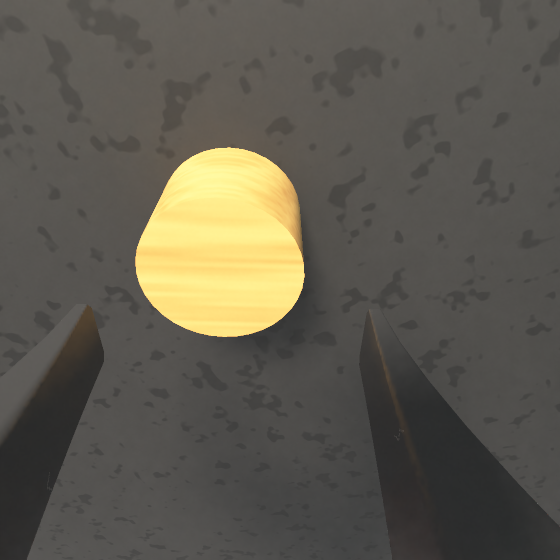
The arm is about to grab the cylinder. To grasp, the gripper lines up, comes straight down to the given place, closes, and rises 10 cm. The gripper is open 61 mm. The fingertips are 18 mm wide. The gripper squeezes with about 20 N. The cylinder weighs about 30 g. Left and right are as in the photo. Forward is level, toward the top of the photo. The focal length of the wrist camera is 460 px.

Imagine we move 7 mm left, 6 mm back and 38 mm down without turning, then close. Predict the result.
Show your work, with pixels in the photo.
Open fingertips: [119, 263] and [319, 266]
Their height above the table: 15 mm
Way in: clear.
The fingers overlap it by 19 mm from their tips.
Width at the pads: 43 mm
Once gripped, the pads press on it about 5° from head-on.
Weight: about 30 g
Center of mass: [226, 241], 10 mm horizontally from the middle of where it's gripped
The pads can hold that.
Answer: It's held firmly, and lifts cleanly.
